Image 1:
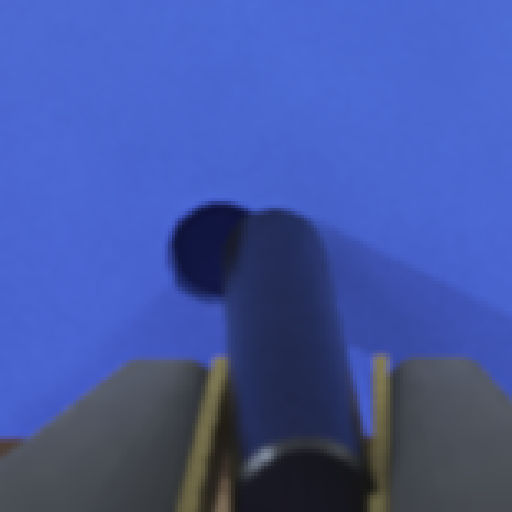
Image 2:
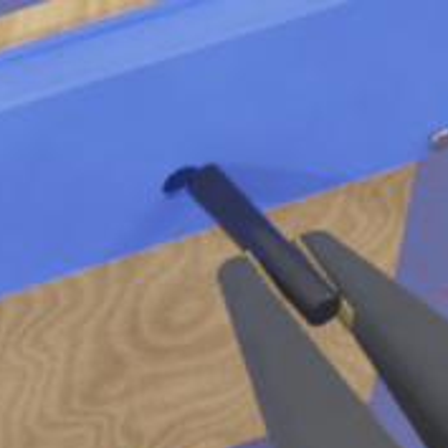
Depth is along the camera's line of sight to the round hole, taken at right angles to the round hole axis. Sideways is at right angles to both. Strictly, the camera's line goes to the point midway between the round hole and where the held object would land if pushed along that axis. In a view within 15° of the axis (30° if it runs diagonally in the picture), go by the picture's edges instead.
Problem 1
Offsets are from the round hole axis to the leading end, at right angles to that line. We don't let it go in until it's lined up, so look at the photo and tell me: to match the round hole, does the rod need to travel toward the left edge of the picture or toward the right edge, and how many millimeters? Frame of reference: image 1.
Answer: Toward the left edge, 4.4 mm
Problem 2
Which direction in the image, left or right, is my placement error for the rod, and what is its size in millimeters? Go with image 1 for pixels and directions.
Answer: Right, 4.4 mm
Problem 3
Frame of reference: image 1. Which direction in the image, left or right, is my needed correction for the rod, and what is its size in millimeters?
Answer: Left, 4.4 mm
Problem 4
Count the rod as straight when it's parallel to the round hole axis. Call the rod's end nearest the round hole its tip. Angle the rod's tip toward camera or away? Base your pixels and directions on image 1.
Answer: toward
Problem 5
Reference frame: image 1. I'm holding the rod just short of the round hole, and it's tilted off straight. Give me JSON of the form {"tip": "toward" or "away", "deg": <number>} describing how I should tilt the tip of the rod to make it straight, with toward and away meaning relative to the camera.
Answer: {"tip": "toward", "deg": 2.3}
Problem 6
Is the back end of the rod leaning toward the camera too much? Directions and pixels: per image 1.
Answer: Yes
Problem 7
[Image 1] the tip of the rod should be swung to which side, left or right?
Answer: right
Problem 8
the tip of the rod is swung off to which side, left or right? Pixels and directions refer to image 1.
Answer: left
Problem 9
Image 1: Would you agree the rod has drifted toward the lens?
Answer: Yes
